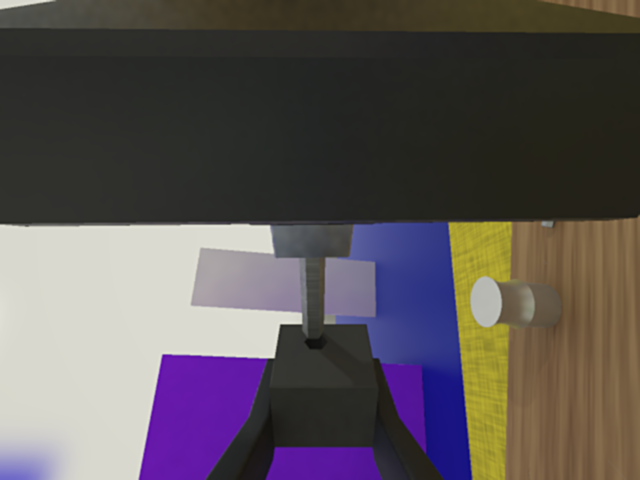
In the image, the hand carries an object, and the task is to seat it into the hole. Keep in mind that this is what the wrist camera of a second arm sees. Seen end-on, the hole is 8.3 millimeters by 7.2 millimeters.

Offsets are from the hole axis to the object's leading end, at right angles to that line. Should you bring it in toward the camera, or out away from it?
In toward the camera
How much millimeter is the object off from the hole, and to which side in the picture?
1 mm to the left
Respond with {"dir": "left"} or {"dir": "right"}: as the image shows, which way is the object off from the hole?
{"dir": "left"}
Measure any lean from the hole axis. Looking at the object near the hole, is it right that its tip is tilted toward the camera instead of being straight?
No
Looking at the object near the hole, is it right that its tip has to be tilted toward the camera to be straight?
Yes
